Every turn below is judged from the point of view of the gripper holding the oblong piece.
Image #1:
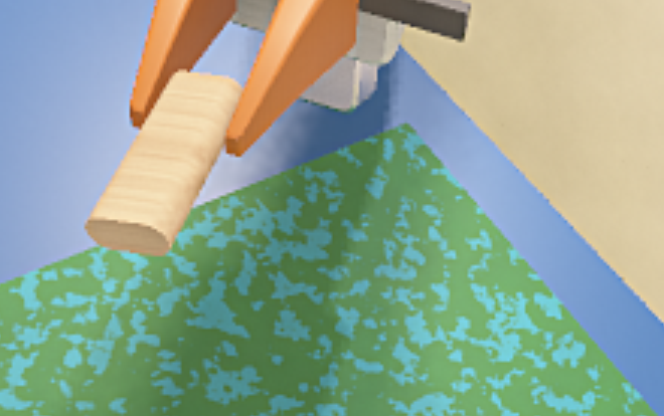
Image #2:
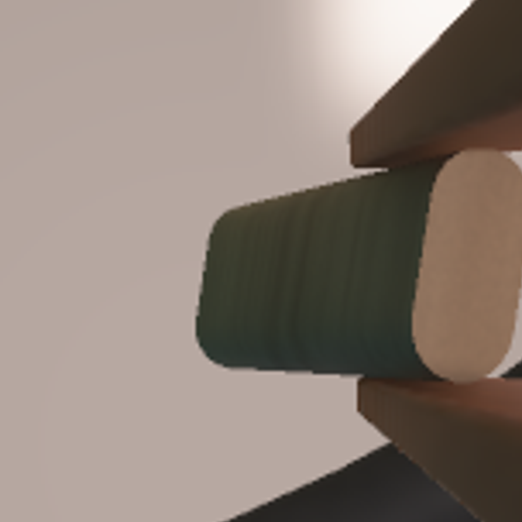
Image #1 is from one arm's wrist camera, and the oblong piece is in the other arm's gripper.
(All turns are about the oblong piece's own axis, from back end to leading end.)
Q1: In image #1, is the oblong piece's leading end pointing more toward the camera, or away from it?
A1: Toward
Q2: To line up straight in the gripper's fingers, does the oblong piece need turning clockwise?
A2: No
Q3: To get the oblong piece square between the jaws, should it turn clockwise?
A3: No
